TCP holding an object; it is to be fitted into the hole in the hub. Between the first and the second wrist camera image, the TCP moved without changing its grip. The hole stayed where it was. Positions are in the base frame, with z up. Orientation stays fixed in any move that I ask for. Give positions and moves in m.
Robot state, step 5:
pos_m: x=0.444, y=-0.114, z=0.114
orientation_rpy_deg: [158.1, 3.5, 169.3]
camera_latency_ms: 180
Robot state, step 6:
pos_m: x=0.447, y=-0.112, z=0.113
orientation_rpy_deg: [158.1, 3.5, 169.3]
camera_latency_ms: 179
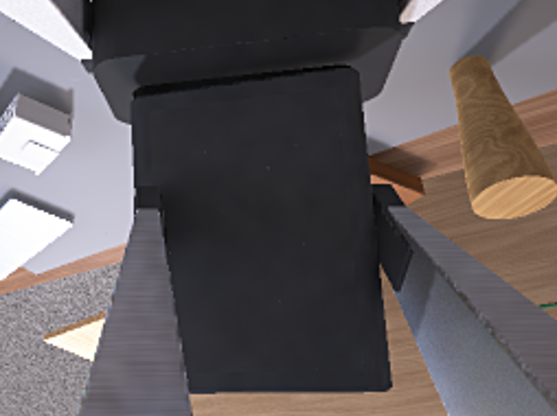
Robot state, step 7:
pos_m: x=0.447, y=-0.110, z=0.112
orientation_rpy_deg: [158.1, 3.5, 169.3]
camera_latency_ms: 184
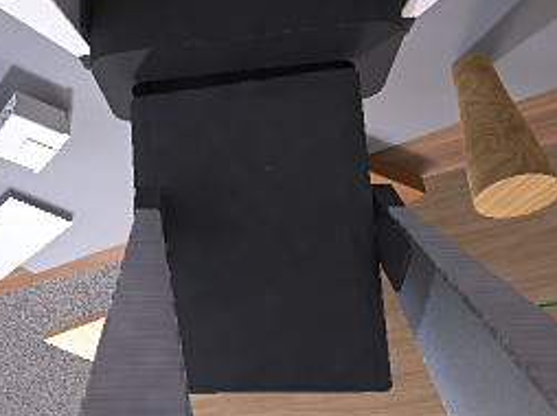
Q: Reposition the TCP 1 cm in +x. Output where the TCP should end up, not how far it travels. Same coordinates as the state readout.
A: x=0.457, y=-0.110, z=0.112
